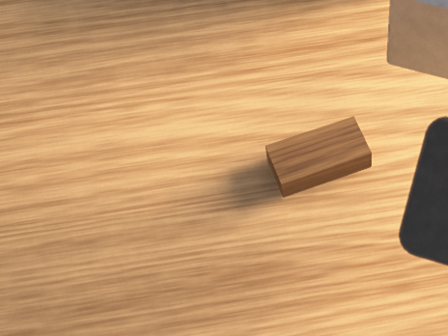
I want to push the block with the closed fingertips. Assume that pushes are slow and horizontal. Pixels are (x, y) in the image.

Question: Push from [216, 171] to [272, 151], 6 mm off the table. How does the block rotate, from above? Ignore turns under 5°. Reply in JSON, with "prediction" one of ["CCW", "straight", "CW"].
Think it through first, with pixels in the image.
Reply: In the image, it goes mostly right.
The center of mass is at [318, 156].
The push's line passes above the center of mass.
Pushing right, above the center of mass, turns it clockwise.
Answer: {"prediction": "CW"}
